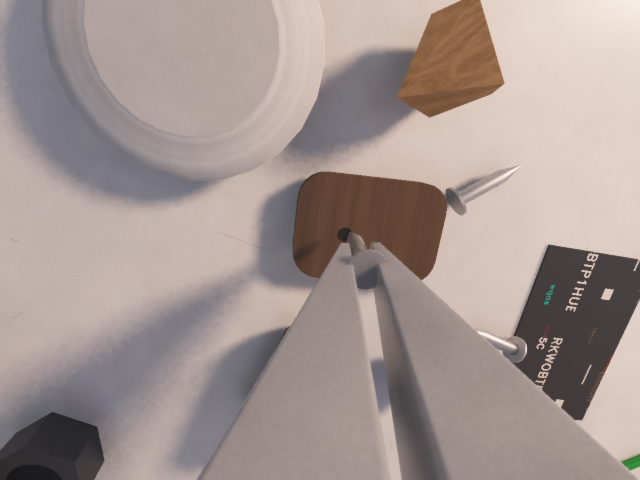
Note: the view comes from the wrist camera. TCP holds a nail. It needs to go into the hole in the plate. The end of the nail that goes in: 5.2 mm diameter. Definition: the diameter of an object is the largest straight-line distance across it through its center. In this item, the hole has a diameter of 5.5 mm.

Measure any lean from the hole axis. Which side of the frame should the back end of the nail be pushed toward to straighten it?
Right
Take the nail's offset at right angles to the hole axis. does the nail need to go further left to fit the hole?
yes
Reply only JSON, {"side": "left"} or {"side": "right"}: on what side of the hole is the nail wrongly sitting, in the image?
{"side": "right"}
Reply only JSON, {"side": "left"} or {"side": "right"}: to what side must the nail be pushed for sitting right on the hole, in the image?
{"side": "left"}
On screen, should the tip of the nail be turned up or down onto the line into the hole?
down
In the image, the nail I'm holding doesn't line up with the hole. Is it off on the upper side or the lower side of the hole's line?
upper
